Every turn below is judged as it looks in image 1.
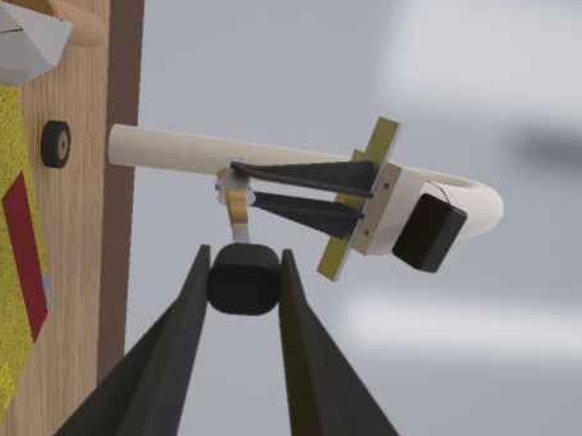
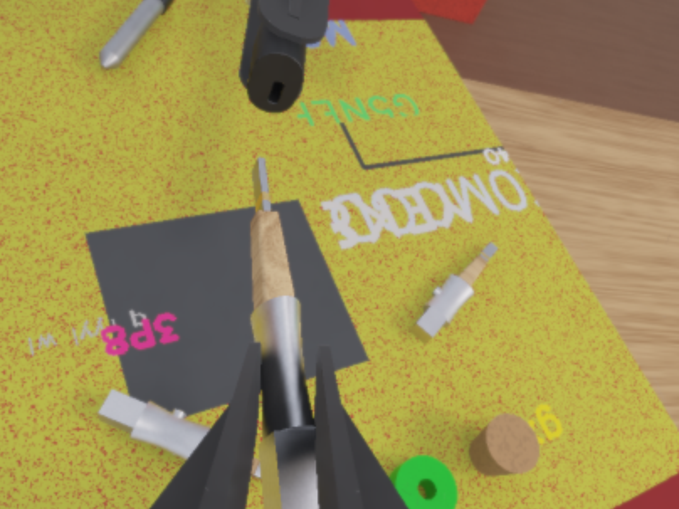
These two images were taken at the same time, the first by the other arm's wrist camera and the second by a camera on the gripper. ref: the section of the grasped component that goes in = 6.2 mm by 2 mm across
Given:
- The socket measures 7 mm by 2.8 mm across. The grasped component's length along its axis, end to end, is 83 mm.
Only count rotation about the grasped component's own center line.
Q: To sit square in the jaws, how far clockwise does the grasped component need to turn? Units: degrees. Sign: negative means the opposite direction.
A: 18
